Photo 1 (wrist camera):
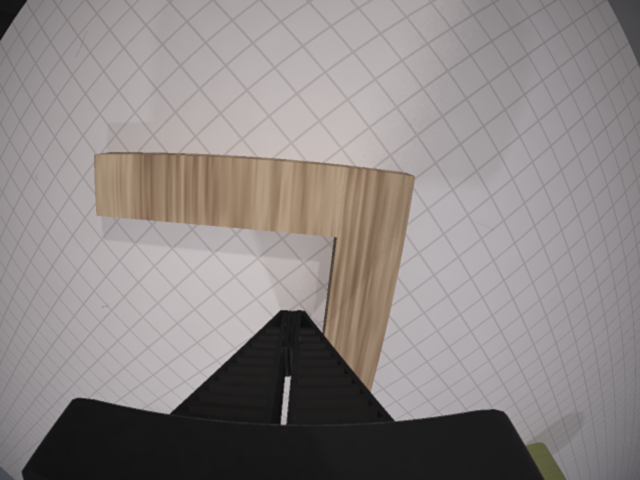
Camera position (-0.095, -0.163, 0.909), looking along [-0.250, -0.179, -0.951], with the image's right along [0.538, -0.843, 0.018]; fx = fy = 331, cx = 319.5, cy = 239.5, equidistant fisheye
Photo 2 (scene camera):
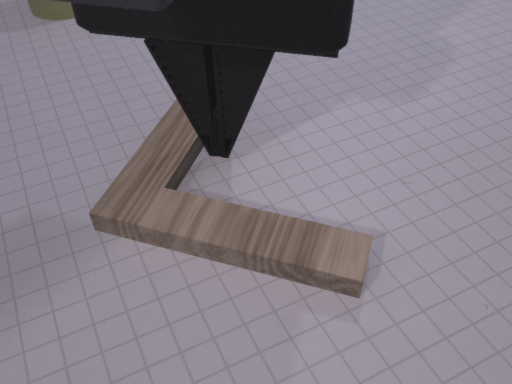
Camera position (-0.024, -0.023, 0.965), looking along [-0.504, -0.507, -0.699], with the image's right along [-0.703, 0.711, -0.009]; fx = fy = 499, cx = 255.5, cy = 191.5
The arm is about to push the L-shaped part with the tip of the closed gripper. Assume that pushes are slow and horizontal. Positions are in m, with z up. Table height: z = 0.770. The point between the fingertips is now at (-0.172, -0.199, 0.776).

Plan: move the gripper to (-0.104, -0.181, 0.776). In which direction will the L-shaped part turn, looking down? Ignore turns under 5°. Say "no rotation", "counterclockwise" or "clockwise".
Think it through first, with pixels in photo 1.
The push goes from (293, 324) to (339, 179).
In photo 1, it goes mostly up.
The center of mass is at (292, 259).
The push's line passes right of the center of mass.
Pushing up, right of the center of mass, turns it counterclockwise.
Answer: counterclockwise

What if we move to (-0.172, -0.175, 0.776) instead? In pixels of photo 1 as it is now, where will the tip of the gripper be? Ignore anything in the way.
(247, 299)

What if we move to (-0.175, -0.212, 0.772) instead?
(312, 334)
